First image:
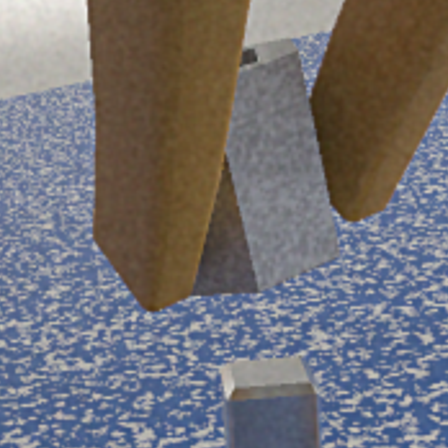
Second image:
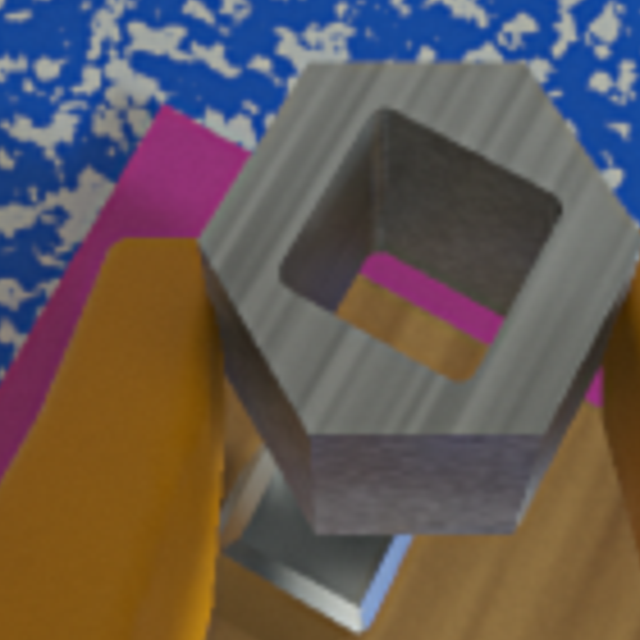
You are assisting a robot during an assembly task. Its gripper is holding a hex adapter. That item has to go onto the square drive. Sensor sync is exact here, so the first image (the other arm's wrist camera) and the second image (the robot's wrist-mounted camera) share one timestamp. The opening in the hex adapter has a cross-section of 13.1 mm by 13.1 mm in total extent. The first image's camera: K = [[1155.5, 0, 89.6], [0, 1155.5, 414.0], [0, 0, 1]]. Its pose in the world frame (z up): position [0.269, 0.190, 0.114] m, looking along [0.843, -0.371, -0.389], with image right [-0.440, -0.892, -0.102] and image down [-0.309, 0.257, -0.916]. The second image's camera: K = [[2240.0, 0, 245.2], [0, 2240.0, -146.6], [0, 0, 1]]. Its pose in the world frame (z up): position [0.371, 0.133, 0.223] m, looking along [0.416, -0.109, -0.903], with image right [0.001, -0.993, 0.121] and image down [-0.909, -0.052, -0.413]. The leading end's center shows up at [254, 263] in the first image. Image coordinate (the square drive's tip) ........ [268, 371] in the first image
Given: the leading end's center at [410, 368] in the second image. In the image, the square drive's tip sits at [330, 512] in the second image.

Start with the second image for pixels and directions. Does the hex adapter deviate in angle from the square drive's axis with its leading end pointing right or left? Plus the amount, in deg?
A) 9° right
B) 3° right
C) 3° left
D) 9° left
A

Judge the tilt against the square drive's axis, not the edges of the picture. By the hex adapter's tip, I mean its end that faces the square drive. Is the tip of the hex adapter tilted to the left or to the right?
The tip is tilted to the right.
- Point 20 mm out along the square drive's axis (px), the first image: [261, 231]
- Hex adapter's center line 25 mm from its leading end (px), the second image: [419, 255]

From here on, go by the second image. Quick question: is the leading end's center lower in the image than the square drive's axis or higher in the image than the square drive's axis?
Higher

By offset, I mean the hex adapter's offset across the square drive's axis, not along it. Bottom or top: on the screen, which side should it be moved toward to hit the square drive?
bottom

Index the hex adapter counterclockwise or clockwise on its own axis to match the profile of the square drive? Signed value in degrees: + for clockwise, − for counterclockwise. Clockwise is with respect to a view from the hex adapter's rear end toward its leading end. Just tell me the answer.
-3

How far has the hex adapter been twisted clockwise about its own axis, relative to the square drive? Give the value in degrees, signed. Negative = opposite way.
3
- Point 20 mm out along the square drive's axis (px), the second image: [377, 467]
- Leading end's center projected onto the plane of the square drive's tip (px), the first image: [258, 350]
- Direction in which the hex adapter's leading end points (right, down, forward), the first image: [0.28, 0.88, 0.39]
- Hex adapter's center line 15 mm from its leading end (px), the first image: [230, 161]

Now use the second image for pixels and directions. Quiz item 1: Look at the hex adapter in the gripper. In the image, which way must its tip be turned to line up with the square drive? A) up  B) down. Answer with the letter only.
A
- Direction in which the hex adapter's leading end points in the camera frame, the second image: [0.04, 0.48, 0.88]
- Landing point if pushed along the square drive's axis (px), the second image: [377, 404]

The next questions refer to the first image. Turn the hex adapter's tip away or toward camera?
toward

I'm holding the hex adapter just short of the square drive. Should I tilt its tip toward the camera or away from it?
Toward the camera.
